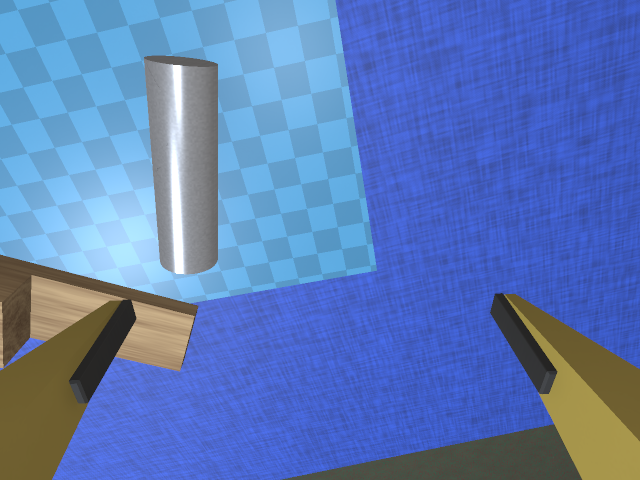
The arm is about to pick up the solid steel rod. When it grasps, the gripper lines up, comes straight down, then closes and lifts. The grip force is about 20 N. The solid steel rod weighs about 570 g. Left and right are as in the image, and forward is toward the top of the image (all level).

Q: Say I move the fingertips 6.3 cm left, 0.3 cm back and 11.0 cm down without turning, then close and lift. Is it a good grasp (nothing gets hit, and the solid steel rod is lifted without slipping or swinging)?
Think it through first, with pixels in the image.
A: Open fingertips: [93, 180] and [286, 178]
Their height above the table: 0.9 cm
Way in: clear.
The fingers overlap it by 2.2 cm from their tips.
Width at the pads: 3.0 cm
Once gripped, the pads press on it about 5° from head-on.
Weight: about 570 g
Center of mass: [186, 171], 0.7 cm horizontally from the middle of where it's gripped
The pads can hold that.
Answer: Yes.
